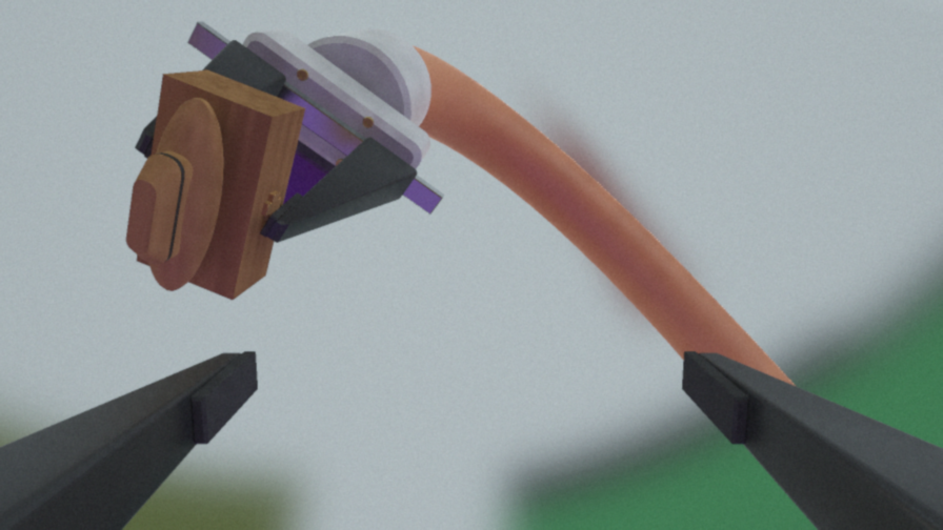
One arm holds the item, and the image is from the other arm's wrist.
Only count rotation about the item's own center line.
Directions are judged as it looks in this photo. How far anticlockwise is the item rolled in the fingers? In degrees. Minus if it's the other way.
+17
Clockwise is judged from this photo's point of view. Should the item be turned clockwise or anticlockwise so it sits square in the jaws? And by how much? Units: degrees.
17 deg clockwise
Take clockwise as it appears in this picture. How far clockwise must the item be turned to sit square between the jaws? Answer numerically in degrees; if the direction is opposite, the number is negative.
+17
